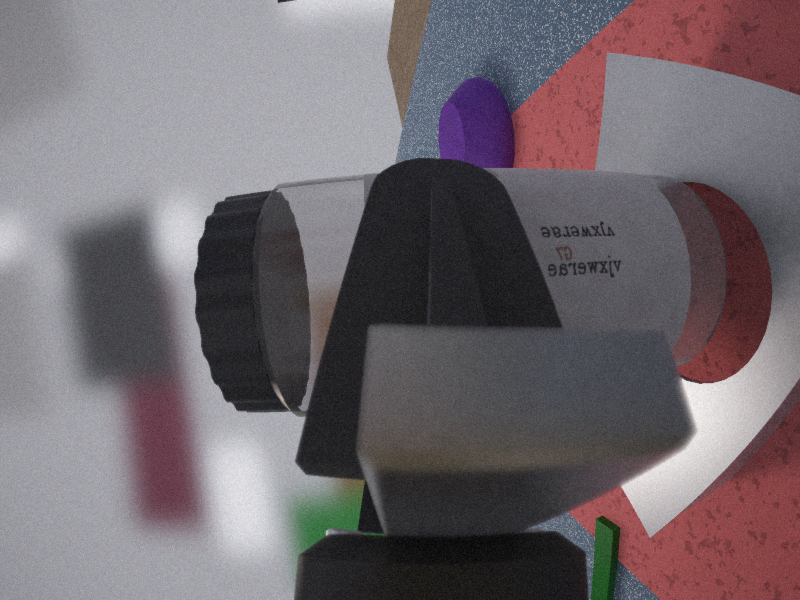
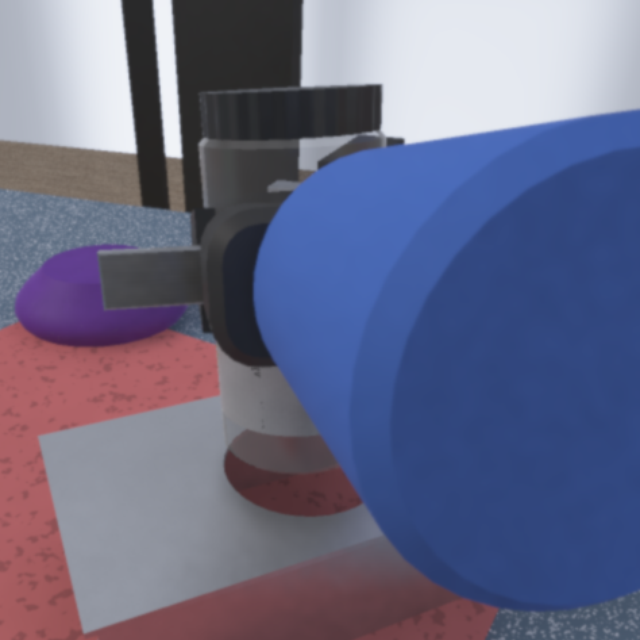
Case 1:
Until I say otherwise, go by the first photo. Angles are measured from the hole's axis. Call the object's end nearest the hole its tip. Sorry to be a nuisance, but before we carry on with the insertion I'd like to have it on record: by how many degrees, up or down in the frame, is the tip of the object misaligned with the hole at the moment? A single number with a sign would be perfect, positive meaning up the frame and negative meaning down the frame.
-4°

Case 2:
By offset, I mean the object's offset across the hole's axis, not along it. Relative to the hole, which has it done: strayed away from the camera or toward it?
away

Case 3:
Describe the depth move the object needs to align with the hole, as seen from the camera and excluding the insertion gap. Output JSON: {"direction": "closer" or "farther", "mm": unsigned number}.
{"direction": "closer", "mm": 4.8}

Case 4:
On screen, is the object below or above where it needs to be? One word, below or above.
above

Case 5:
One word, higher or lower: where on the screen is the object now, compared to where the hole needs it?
higher

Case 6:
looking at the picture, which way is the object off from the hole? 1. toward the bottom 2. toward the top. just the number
2

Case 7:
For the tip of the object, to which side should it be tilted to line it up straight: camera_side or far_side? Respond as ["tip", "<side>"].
["tip", "far_side"]
